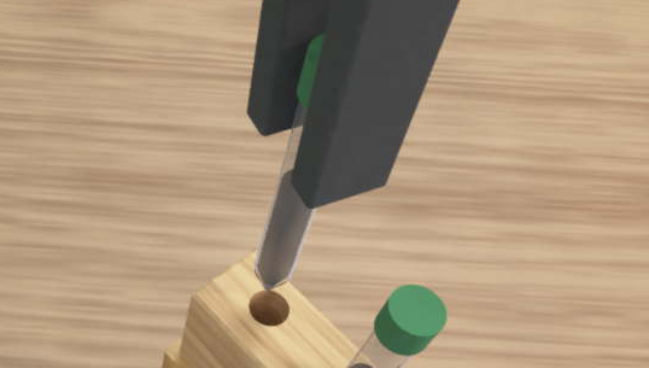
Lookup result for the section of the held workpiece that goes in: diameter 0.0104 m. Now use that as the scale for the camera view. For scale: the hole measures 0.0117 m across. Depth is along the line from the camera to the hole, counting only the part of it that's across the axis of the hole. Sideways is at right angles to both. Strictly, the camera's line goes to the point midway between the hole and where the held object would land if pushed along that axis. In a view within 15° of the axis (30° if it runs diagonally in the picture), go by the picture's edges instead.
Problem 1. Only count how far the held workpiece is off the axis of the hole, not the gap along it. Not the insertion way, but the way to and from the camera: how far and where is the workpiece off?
3 mm too far from the camera

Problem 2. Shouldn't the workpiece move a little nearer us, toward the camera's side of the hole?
Yes

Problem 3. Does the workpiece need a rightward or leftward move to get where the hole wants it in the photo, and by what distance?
Rightward, 3 mm

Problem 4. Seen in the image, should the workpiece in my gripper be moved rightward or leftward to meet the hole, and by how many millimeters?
Rightward, 3 mm

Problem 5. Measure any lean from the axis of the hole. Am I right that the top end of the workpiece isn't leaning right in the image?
Yes

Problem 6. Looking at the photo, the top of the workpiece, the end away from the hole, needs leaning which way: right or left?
right

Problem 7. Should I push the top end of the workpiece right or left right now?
Right
